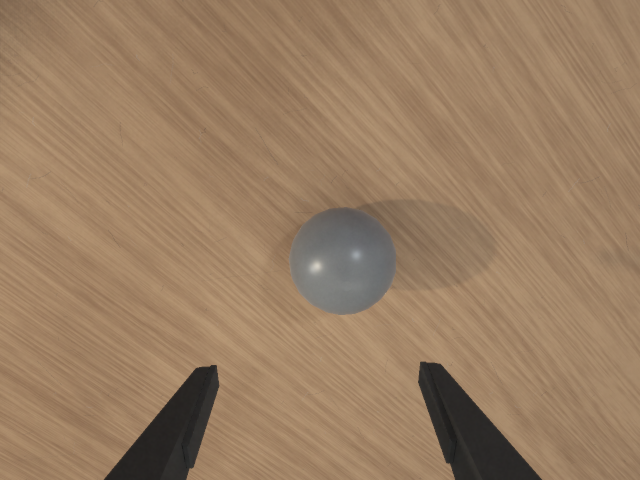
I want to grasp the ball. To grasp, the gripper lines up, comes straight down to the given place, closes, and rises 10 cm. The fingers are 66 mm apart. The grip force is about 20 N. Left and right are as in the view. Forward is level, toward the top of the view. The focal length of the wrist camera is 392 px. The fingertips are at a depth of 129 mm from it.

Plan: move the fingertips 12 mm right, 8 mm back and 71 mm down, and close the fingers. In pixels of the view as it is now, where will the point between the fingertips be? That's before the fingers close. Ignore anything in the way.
(340, 289)

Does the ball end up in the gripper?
No
